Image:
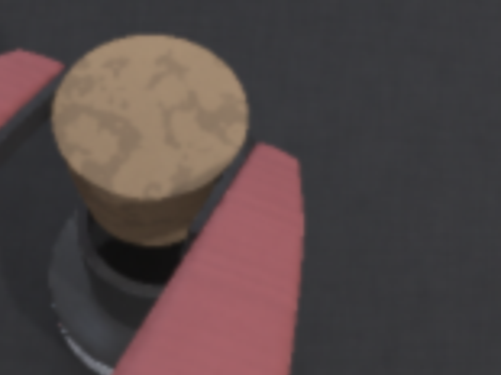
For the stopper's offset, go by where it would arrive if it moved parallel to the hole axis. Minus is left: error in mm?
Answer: -1.7 mm
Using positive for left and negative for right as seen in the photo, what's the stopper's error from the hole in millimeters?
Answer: +1.7 mm
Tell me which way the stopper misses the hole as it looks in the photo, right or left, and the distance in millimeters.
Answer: Left, 1.7 millimeters
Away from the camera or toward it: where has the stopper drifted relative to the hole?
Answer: Away from it
